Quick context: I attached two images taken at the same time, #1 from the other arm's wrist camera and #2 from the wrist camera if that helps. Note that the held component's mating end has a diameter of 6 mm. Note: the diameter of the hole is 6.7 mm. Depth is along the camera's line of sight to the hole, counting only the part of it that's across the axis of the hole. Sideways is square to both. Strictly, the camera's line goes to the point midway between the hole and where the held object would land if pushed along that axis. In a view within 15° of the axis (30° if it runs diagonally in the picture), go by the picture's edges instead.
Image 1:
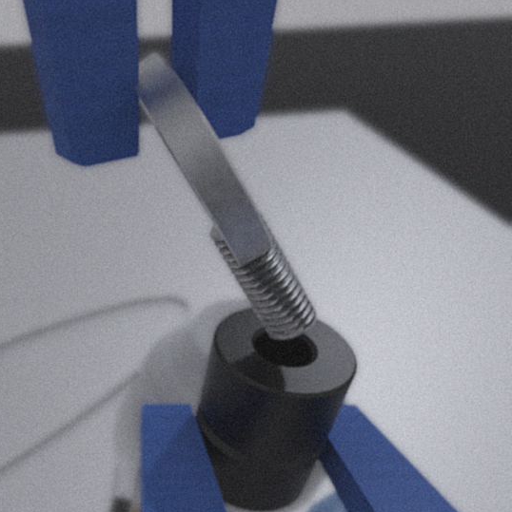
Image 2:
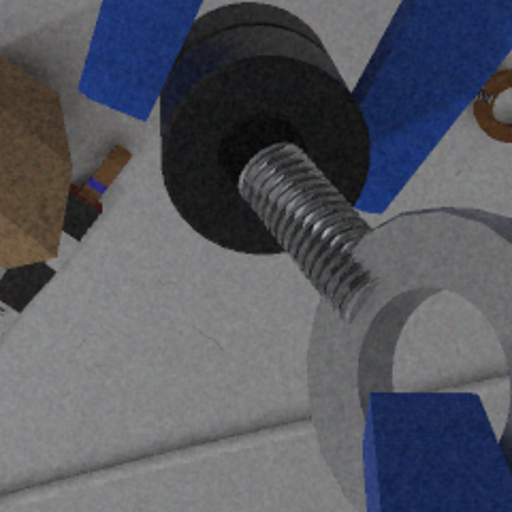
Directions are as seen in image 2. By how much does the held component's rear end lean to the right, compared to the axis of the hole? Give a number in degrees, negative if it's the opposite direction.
+19

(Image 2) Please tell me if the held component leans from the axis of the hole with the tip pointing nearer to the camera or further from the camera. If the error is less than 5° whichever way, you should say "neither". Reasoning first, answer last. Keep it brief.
Tip at [269, 170]
20 mm back along its center line: [423, 353]
If it were straight, that would be at [297, 269]
The difference has a component of 140.6 px further from the camera
At about 13.97 px/mm, that's 140.6 / 13.97 = 10.1 mm
Its rear end leans asin(10.1 / 20) = 30° that way, so its tip points nearer to the camera
Answer: Nearer
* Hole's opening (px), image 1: [284, 345]
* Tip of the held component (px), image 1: [292, 323]
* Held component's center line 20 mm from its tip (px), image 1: [210, 183]
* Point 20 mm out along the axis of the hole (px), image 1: [334, 193]
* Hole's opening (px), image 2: [265, 159]
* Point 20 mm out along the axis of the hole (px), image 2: [291, 251]
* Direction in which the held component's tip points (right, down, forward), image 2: [-0.44, -0.64, 0.63]
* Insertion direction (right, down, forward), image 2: [0.03, -0.34, 0.94]
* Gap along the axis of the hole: 3.5 mm
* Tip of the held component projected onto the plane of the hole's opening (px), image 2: [265, 157]
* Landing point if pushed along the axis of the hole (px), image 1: [285, 346]

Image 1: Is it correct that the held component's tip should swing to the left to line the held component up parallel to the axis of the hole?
Yes
